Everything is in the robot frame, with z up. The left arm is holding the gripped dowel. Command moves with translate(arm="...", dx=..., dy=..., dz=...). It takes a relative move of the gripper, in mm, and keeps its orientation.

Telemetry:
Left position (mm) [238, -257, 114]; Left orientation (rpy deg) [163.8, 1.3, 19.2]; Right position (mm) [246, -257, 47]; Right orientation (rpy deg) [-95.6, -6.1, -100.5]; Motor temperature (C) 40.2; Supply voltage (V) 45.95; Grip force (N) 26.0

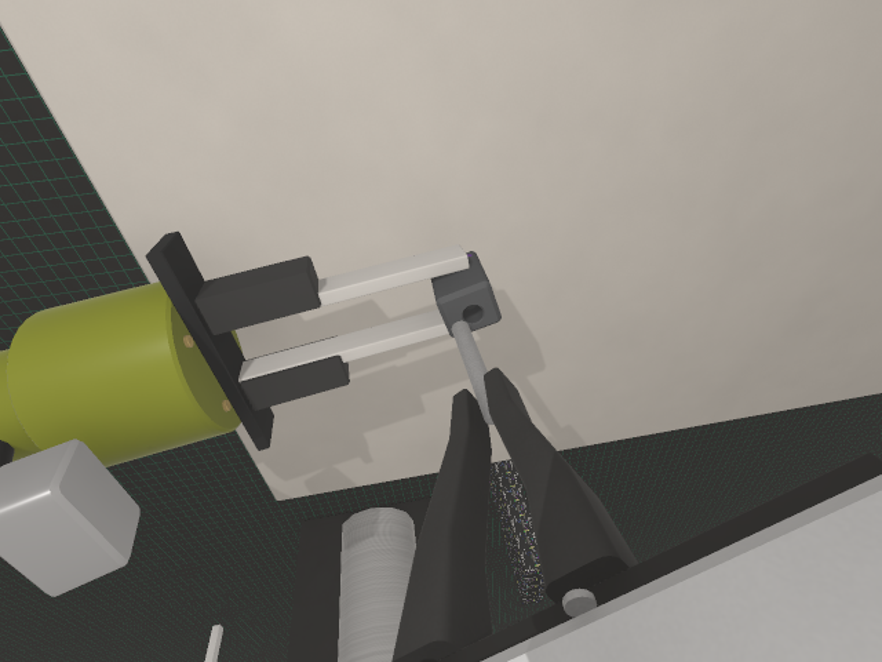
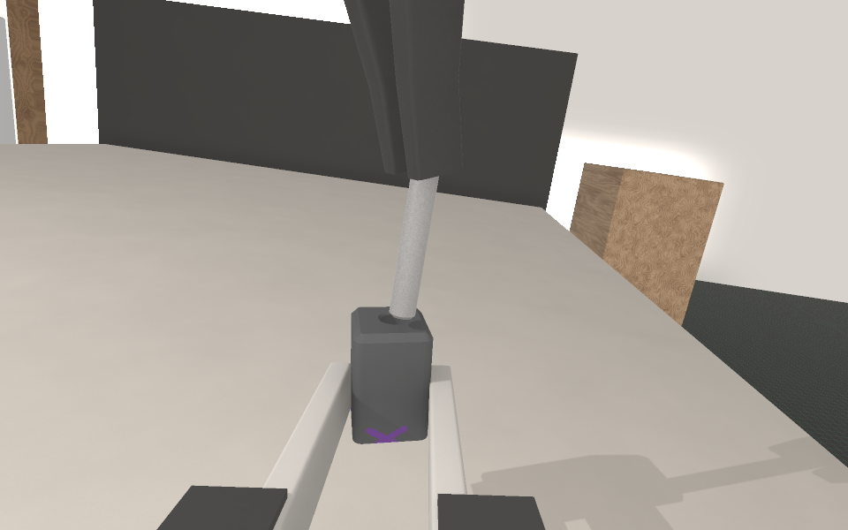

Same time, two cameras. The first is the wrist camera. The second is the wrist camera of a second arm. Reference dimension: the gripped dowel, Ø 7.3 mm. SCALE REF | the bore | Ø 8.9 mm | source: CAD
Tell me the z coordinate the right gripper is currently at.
47

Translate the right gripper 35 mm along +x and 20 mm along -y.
translate(arm="right", dx=35, dy=-20, dz=0)
